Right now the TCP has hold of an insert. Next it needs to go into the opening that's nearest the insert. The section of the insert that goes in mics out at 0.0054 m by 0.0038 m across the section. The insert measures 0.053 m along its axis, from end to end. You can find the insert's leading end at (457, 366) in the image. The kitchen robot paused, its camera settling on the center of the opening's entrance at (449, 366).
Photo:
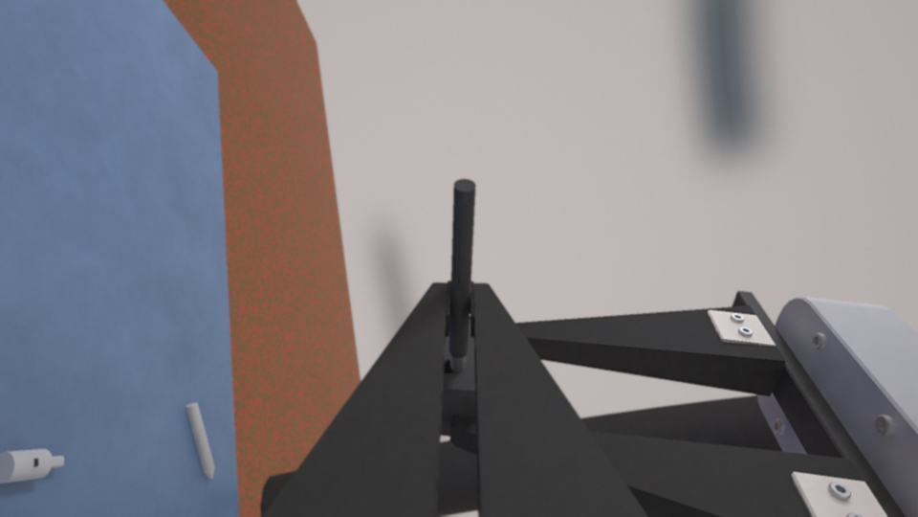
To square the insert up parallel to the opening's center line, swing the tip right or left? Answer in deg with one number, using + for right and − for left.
+1

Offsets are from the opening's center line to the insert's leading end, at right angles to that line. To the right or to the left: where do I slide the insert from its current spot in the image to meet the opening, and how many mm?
To the left, 2.3 mm

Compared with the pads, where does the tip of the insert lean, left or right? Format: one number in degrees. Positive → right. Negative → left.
-1

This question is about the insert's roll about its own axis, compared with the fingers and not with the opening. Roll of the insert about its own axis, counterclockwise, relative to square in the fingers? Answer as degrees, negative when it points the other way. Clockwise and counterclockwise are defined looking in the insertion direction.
0
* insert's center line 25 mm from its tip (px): (460, 287)
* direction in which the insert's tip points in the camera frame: [-0.03, 0.89, 0.46]
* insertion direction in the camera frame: [-0.01, 0.88, 0.47]

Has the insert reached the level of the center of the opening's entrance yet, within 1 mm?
yes
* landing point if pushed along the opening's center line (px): (457, 366)
